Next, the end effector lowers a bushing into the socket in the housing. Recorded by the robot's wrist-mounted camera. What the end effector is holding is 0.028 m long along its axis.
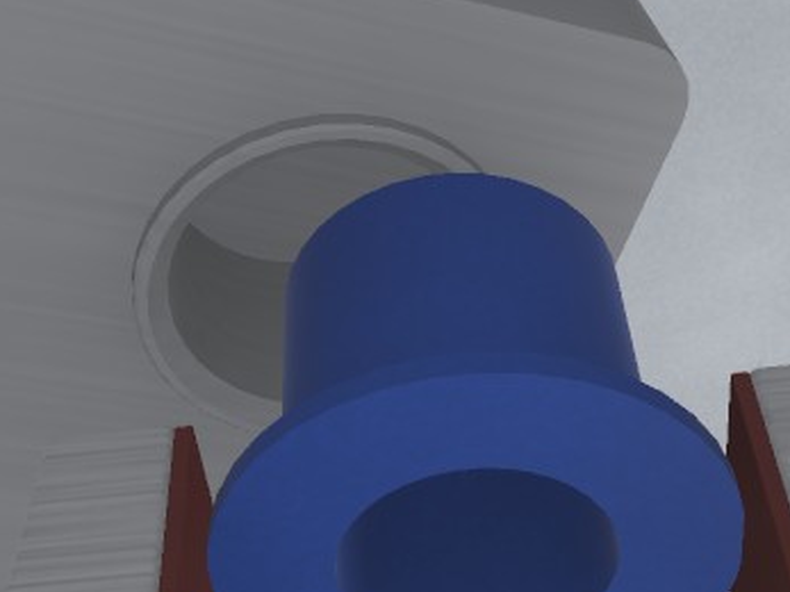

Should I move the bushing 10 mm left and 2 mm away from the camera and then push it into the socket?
No. Tilt the bushing's tail end 8° right and 4° toward the camera, pivoting on its leading end. Then make that move, and guide it straight in.
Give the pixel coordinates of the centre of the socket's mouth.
(331, 294)
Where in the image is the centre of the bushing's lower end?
(451, 305)
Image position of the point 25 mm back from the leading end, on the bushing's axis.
(474, 531)
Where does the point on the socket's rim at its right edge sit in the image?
(486, 254)
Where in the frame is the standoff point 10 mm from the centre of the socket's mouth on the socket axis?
(345, 363)
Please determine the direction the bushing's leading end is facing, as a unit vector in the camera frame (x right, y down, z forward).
[-0.05, -0.62, 0.78]
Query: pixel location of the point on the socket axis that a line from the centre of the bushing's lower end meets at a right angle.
(342, 352)
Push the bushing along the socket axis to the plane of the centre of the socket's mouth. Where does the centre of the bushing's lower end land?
(434, 249)
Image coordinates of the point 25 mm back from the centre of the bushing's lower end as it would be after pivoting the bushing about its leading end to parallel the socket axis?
(514, 508)
